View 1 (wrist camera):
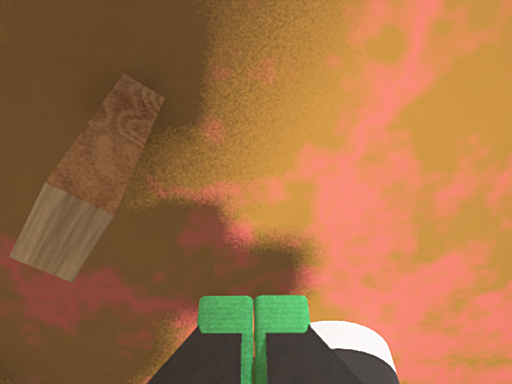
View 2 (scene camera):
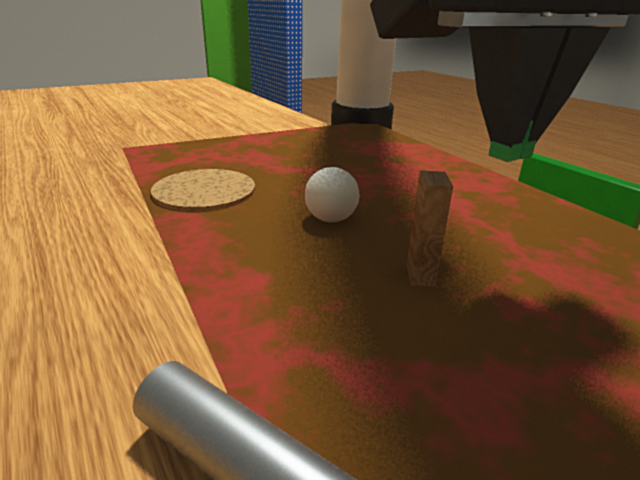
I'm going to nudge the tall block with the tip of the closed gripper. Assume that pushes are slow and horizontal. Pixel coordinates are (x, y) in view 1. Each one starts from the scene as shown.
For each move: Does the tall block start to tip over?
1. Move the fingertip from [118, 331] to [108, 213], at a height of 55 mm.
Yes.
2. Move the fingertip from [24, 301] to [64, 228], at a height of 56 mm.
Yes.
